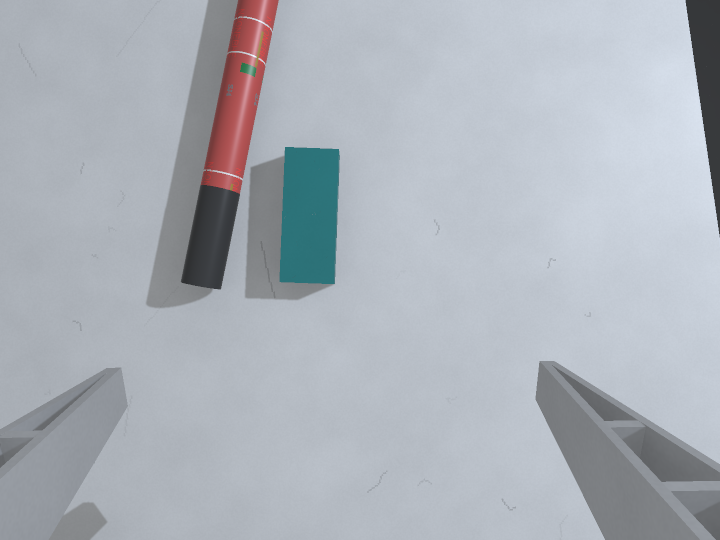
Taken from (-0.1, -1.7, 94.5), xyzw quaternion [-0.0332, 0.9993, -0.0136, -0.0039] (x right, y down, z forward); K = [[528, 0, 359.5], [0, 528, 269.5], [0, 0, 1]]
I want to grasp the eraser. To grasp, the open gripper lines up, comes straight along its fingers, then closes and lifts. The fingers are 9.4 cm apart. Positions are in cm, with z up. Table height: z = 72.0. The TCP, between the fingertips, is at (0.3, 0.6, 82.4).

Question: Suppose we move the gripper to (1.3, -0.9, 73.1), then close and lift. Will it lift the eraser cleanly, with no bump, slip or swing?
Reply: No

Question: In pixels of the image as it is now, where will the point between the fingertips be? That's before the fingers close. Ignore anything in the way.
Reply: (319, 301)

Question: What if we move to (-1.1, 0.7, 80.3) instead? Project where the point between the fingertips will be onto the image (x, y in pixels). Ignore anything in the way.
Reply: (384, 376)
